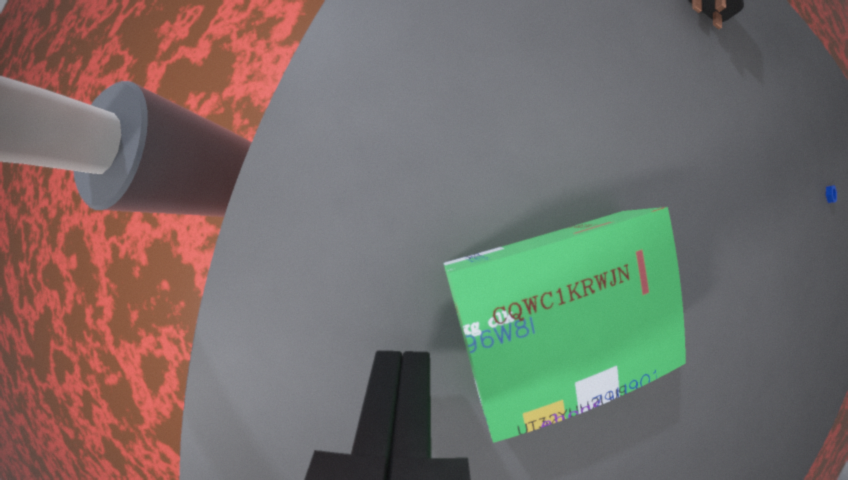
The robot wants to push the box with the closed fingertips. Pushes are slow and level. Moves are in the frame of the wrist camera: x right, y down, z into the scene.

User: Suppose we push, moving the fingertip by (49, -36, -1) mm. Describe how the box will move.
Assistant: It slides, and turns clockwise by about 20° (seen from above).
